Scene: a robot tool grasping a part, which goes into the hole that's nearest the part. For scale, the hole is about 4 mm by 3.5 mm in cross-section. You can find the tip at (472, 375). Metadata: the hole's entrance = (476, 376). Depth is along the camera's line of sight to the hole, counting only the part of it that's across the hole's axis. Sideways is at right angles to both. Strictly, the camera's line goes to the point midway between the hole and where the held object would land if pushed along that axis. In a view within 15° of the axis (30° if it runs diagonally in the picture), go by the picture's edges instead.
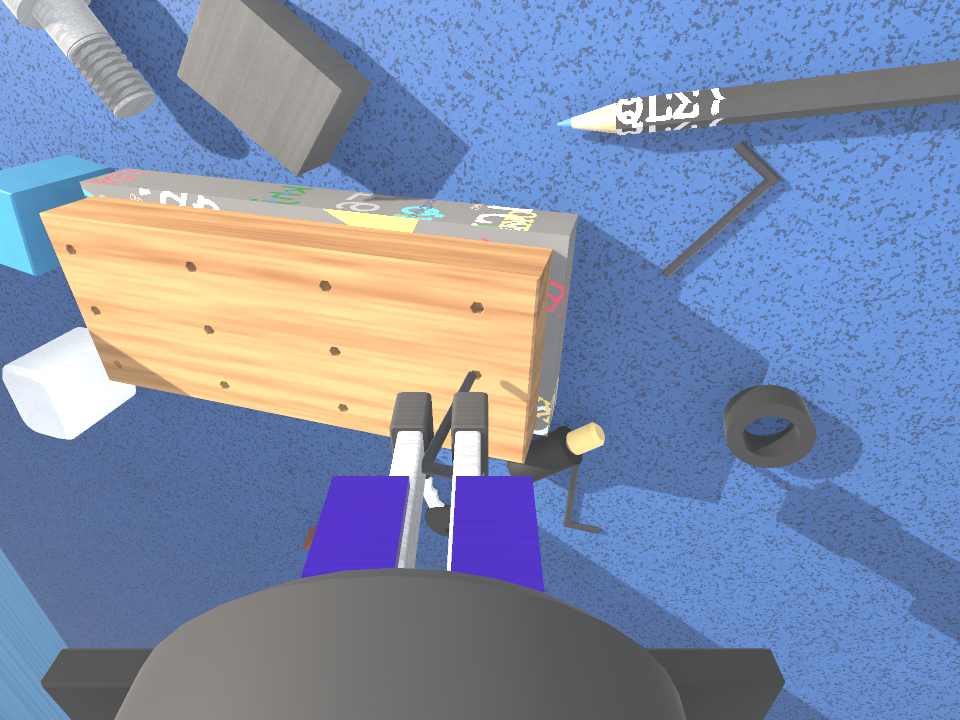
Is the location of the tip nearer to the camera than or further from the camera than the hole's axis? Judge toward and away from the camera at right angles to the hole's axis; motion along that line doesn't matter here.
Nearer

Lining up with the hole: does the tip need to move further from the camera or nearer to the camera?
Further

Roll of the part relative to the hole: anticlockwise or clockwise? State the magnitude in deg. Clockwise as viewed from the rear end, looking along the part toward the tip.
Can't tell exactly from this view: somewhere between 4° clockwise and 26° anticlockwise. A closer look or another angle would help.
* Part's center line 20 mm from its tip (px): (451, 414)
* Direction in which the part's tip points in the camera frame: [0.26, -0.52, 0.82]
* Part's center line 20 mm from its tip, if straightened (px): (451, 414)
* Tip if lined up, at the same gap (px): (471, 385)
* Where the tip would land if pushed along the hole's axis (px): (476, 366)
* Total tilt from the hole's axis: 0°
